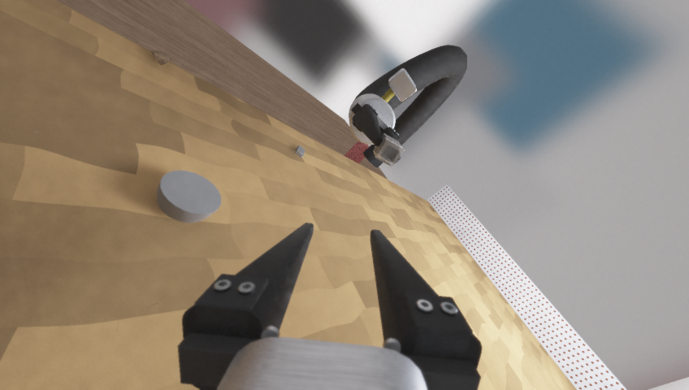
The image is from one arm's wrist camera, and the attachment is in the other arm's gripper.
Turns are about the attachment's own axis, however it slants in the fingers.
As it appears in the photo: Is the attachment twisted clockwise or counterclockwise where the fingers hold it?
counterclockwise

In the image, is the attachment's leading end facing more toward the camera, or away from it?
toward
